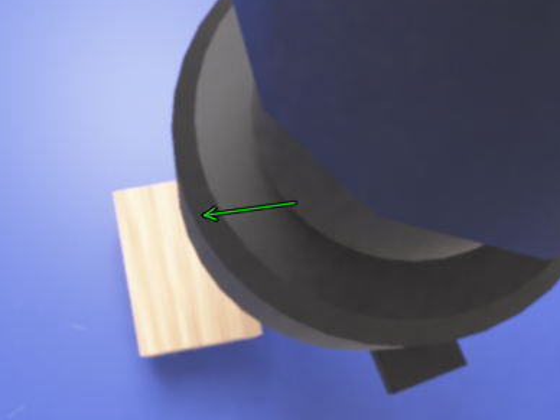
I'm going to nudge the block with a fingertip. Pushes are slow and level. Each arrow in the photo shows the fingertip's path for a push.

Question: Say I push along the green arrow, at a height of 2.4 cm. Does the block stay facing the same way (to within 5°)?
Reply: No.
